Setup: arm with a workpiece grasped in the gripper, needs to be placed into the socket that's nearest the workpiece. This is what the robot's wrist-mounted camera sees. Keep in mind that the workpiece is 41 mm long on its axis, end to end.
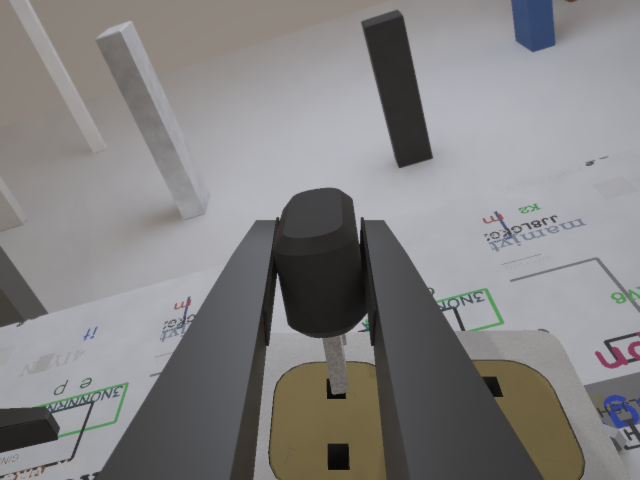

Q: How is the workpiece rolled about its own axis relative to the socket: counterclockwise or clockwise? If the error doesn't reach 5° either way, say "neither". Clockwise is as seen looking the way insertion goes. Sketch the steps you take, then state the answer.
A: Across its leading end, its midline runs from (332, 363) to (347, 361)
Matched to the socket, that would run from (332, 363) to (347, 361)
So it's rolled about 0°
So: neither
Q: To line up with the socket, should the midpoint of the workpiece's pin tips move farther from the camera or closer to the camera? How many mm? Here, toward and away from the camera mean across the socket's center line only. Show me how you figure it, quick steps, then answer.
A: Leading end at (340, 362), socket at (337, 420)
Gap along the axis ≈ 14.8 mm
Pushed straight in, it lands at (339, 402)
Its miss has a component of 17.7 px farther from the camera
Scale that way ≈ 2.98 px/mm
Offset = 17.7 / 2.98 = 5.9 mm
So: Closer, 5.9 mm
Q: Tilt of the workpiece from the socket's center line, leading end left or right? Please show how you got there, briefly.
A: Leading end at (340, 362)
30 mm back along its center line: (321, 253)
If it were straight, that would be at (340, 266)
The difference has a component of 19.1 px left
At about 4.29 px/mm, that's 19.1 / 4.29 = 4.5 mm
Its tail end leans asin(4.5 / 30) = 9° that way, so its leading end points right
So: Right
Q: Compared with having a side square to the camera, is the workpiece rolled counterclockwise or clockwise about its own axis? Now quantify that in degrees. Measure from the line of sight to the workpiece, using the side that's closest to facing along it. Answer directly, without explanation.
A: Clockwise, 4°
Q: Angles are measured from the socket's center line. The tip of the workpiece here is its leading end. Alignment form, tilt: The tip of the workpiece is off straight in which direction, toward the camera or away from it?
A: The tip is off straight by 13° toward the camera.
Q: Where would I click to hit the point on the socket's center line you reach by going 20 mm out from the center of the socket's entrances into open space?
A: (337, 364)
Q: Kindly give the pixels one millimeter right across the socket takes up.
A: 3.8
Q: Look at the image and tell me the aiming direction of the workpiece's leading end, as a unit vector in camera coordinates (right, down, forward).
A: [0.16, 0.93, 0.32]
